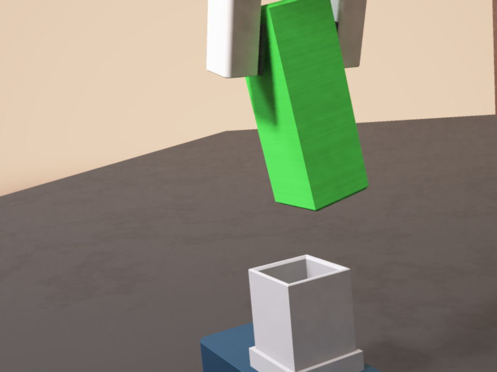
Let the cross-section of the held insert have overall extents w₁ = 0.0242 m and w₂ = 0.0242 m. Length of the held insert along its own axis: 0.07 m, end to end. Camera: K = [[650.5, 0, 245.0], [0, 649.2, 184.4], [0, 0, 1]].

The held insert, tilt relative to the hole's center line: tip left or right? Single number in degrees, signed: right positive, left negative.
8
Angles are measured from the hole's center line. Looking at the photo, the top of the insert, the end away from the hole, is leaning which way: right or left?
left
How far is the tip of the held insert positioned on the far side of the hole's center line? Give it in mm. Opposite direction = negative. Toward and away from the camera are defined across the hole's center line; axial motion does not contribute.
-16.9
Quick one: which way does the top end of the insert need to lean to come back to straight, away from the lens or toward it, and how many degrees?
Away from the lens, 6°
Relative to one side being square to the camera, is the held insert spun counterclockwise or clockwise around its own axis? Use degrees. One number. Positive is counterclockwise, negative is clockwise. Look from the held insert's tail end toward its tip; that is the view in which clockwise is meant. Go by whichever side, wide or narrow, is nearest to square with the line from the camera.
35
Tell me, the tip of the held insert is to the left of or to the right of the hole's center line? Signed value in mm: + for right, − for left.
10.9
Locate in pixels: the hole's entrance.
[298, 268]
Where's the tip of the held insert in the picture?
[321, 196]
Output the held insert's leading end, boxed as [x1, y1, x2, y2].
[280, 183, 364, 211]
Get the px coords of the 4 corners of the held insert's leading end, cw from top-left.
[280, 203], [326, 183], [364, 189], [316, 211]
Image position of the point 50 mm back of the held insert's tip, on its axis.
[290, 60]
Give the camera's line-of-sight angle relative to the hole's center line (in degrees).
73°
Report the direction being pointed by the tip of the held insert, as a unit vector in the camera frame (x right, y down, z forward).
[0.24, 0.94, 0.25]
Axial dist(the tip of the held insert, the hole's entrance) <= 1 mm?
No
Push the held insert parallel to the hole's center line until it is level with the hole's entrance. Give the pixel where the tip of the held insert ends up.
[327, 280]
